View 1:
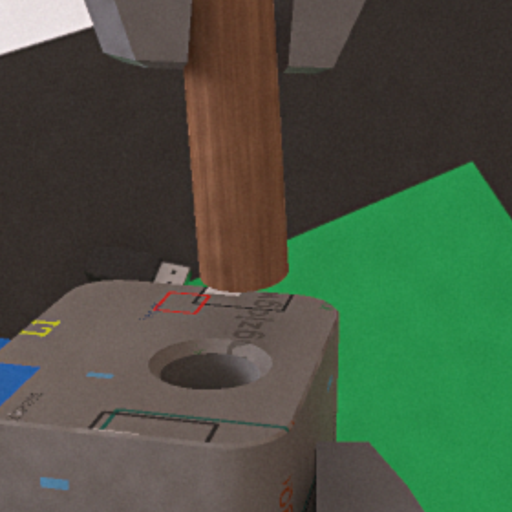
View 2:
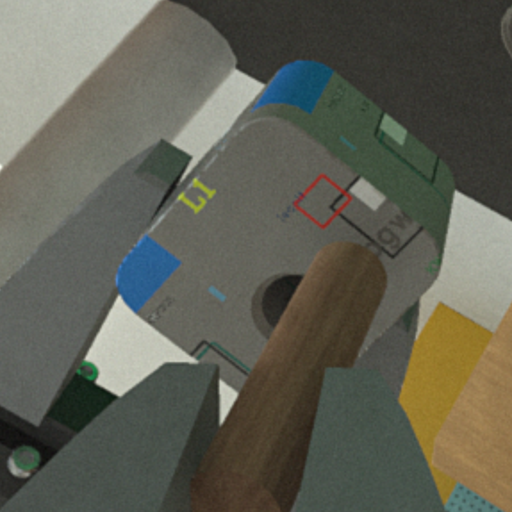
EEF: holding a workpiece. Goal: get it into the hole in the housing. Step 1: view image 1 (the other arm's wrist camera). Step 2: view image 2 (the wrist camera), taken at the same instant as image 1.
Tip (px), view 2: [349, 275]
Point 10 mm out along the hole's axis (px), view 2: [278, 356]
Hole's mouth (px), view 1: [210, 362]
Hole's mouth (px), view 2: [296, 312]
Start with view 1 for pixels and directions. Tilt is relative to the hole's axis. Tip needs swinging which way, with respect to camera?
Toward the camera.
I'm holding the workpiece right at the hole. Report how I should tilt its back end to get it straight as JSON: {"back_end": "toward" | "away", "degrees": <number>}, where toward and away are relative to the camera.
{"back_end": "away", "degrees": 6}
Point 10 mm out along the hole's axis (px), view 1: [211, 271]
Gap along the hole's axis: 5.5 mm
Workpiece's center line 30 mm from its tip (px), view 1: [227, 20]
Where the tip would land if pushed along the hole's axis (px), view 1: [243, 317]
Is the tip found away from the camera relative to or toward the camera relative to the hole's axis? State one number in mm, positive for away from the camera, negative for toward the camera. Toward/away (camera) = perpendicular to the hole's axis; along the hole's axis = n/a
12.8
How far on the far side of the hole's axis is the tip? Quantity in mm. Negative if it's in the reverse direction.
12.8
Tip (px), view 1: [244, 272]
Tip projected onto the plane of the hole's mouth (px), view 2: [356, 253]
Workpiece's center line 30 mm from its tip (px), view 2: [266, 443]
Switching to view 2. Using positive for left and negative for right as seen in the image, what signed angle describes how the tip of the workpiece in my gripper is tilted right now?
-5°
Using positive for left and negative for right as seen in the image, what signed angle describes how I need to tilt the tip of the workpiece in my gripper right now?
5°
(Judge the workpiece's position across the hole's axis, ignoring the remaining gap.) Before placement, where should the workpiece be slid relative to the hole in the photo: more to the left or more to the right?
It should be slid more to the left.
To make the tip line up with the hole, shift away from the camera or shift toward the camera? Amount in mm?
Away, 12.3 mm
